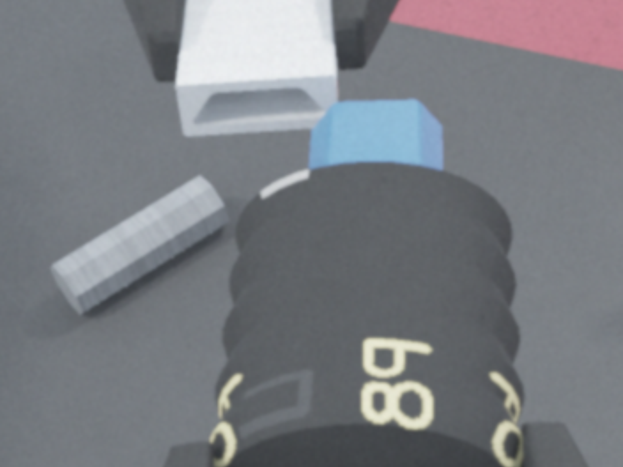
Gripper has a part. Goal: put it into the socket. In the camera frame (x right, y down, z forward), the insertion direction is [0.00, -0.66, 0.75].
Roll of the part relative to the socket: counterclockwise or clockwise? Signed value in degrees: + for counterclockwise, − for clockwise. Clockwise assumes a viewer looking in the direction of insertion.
0

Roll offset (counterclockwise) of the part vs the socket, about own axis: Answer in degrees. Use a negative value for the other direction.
0

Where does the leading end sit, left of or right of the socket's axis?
right

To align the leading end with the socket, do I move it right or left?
left

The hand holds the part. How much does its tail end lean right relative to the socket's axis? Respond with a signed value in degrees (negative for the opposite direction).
-3

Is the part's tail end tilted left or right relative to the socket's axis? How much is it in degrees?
left, 3 degrees

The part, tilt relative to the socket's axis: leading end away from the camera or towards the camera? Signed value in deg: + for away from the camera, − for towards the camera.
-4

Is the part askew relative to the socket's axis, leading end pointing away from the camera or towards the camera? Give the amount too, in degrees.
towards, 4 degrees

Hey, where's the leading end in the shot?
(375, 114)

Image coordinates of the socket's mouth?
(258, 105)

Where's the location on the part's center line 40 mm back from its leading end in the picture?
(368, 389)

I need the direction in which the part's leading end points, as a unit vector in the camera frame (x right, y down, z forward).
[0.06, -0.71, 0.70]

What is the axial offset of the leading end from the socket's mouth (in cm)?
0.20 cm

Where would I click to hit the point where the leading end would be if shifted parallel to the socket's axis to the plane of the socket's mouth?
(375, 103)

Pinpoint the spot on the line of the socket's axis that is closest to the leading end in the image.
(257, 116)

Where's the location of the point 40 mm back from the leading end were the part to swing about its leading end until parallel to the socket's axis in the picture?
(395, 370)
